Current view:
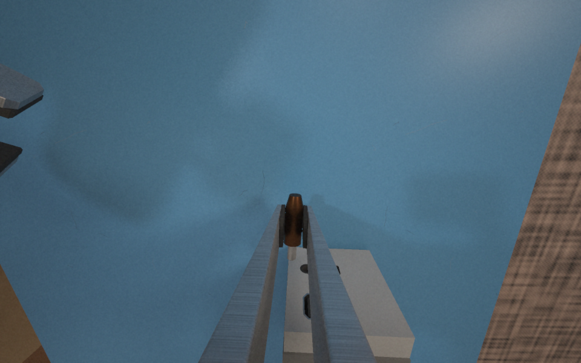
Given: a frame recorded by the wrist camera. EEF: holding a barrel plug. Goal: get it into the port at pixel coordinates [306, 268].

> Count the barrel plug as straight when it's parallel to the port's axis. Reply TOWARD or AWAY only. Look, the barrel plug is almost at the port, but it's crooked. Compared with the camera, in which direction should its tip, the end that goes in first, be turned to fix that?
AWAY
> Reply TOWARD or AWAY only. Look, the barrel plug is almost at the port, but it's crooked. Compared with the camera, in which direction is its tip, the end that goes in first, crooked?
TOWARD
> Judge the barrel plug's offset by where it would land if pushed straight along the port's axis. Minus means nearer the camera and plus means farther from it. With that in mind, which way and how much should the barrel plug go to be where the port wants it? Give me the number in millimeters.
+6.6 mm
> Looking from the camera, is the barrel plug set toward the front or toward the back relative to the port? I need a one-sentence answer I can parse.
It is set toward the front.
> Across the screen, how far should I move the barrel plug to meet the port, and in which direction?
9.9 mm to the right
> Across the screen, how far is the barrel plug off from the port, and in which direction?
9.9 mm to the left
